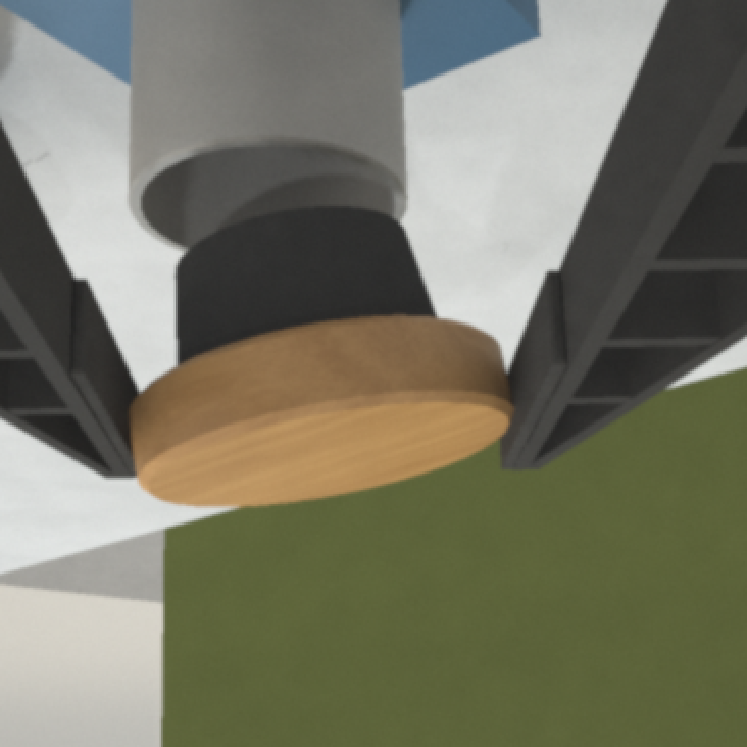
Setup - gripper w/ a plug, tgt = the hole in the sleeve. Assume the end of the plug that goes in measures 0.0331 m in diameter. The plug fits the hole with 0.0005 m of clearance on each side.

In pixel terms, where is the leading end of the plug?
(291, 258)
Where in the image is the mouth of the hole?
(268, 209)
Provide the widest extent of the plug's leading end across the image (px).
234 px
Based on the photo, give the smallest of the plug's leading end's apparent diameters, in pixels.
89 px
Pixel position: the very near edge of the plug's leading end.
(293, 208)
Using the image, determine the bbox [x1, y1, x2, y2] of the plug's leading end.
[175, 206, 406, 303]
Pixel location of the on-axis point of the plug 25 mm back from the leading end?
(327, 448)
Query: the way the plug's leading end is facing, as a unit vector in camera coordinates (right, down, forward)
[-0.19, -0.96, 0.20]
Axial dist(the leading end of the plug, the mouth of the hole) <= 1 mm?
no
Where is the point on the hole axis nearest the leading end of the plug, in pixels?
(269, 284)
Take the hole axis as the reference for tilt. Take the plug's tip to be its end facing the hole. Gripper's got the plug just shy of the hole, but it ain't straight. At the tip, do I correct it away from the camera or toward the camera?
Away
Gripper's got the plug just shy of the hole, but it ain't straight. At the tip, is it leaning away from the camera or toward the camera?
Toward
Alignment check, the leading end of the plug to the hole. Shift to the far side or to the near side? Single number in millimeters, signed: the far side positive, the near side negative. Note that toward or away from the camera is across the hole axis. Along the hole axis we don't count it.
8
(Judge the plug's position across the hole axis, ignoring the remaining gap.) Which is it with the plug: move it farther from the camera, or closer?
Move it farther from the camera, 8 mm.
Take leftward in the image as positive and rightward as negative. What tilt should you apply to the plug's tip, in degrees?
-9°
